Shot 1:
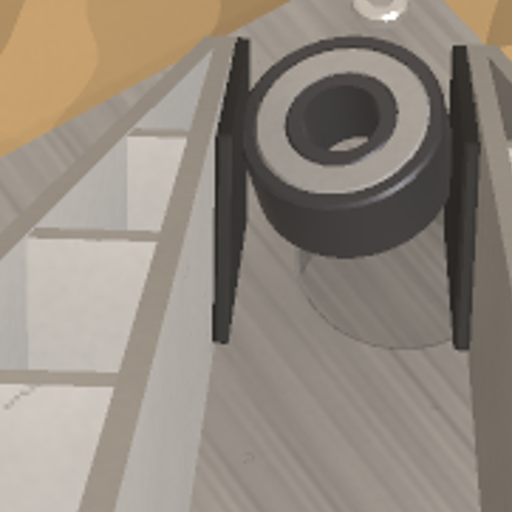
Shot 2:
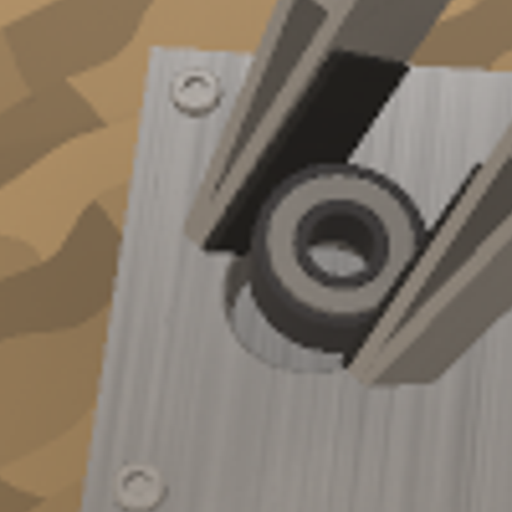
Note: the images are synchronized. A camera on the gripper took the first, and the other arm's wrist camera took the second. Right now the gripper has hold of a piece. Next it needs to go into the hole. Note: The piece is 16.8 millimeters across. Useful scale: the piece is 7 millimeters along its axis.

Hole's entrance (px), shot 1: [401, 254]
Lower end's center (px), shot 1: [355, 170]
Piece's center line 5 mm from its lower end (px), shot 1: [346, 135]
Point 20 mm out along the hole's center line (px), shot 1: [411, 117]
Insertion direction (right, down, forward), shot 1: [-0.04, 0.65, 0.76]
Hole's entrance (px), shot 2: [313, 291]
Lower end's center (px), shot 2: [333, 271]
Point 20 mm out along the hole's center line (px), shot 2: [303, 197]
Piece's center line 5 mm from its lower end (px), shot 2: [338, 253]
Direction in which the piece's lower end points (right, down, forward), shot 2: [-0.11, 0.30, 0.95]
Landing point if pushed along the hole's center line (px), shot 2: [338, 322]
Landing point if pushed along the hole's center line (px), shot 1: [352, 244]

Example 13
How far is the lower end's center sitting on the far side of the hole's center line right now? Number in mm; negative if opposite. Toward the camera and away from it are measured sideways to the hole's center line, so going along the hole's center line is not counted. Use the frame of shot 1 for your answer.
1

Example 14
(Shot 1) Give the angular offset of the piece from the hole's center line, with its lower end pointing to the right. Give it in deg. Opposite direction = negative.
10

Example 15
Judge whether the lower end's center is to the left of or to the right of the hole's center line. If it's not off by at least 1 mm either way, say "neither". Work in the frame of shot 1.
Left

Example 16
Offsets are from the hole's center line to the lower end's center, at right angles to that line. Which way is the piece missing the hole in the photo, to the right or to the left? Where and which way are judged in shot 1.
It's missing it to the left.

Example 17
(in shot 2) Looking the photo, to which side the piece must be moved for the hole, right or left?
Left

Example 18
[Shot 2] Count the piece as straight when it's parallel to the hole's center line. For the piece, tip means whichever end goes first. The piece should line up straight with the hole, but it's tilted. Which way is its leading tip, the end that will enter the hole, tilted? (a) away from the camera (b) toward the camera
a

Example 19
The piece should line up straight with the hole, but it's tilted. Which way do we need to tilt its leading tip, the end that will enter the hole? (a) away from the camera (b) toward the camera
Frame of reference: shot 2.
b
